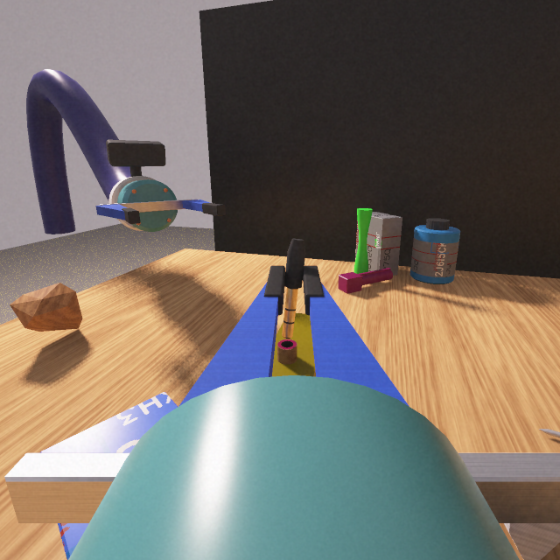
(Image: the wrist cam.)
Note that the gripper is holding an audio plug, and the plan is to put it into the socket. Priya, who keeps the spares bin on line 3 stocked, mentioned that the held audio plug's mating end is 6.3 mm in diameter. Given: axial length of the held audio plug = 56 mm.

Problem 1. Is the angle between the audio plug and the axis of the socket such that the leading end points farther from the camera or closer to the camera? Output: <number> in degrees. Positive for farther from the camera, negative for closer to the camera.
-7
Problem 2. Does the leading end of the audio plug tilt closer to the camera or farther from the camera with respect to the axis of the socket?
Closer
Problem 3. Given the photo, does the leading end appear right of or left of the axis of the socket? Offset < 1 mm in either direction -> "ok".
ok
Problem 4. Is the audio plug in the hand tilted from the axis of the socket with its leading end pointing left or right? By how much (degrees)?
Left, 6°
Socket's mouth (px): (287, 344)
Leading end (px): (287, 337)
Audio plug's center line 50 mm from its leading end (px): (296, 250)
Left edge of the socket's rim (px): (281, 344)
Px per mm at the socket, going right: 1.7
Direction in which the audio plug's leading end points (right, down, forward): [-0.11, 0.98, 0.14]
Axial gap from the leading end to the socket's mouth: 4.7 mm
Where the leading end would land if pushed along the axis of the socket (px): (287, 344)
